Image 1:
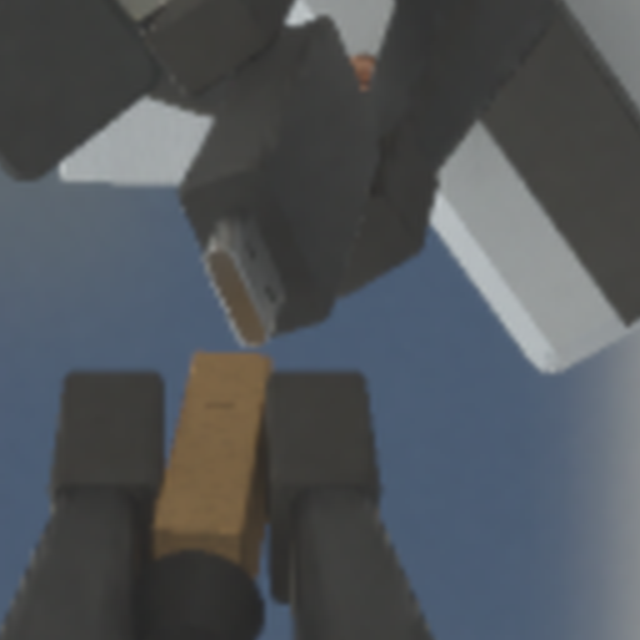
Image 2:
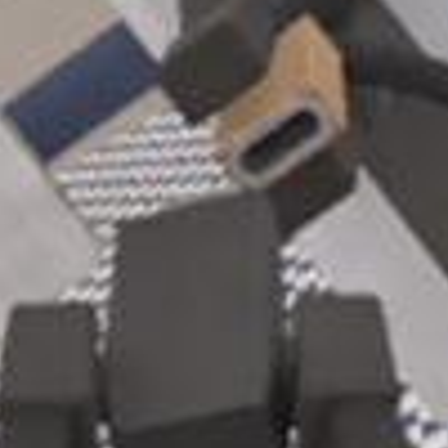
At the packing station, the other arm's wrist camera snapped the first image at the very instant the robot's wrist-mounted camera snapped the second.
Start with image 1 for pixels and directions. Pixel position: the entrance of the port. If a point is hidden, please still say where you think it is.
[233, 422]

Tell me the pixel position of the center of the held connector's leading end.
[236, 298]

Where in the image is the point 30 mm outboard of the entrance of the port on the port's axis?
[266, 251]

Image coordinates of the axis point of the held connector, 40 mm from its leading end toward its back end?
[319, 92]

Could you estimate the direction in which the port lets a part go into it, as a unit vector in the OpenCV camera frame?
[-0.10, 0.35, -0.93]

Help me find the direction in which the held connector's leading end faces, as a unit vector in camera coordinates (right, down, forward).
[-0.19, 0.37, -0.91]

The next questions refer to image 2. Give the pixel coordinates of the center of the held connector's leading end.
[199, 204]

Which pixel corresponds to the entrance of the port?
[279, 141]

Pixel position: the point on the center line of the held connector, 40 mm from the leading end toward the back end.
[196, 439]

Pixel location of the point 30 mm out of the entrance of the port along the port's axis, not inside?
[279, 265]

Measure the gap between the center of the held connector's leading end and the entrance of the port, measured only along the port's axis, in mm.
1 mm

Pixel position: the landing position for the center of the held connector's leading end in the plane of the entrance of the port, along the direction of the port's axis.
[200, 200]

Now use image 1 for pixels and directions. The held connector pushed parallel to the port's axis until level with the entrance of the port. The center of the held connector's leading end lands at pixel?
[234, 304]

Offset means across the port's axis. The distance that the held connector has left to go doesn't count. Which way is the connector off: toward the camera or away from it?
Toward the camera, 9 mm.

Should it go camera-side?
No.

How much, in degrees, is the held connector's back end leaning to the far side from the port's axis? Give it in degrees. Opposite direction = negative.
-2

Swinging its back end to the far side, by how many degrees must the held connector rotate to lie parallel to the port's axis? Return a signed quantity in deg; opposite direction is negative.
2

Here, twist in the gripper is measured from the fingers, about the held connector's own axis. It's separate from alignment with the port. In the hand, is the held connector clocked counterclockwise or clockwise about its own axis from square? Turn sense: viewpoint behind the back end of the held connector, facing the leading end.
counterclockwise

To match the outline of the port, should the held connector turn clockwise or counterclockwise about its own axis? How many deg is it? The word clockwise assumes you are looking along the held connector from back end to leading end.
counterclockwise, 23°

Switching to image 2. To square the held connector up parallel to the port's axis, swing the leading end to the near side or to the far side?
far side

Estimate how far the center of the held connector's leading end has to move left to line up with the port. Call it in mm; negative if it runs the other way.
-7

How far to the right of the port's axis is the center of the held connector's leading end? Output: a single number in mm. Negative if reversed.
-7
